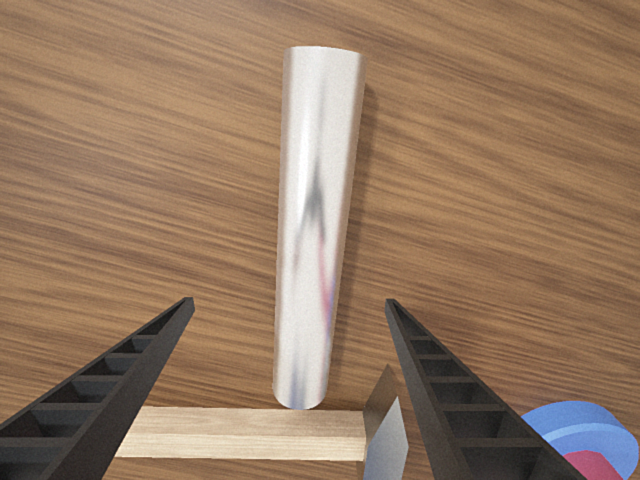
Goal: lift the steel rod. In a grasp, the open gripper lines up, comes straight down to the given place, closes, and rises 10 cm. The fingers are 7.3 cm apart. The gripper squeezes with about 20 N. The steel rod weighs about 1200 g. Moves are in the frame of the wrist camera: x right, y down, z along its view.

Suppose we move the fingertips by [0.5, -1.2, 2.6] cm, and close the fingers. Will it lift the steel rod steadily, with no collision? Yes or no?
No
